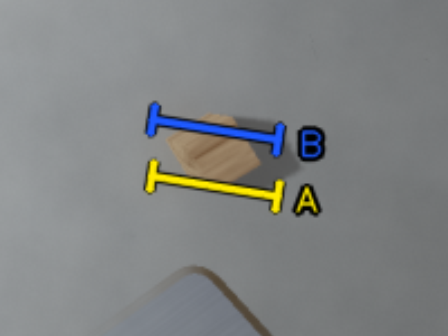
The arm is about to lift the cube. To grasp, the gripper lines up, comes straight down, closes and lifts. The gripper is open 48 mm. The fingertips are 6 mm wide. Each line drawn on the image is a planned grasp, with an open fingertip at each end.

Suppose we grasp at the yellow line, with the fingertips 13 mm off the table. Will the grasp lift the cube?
No
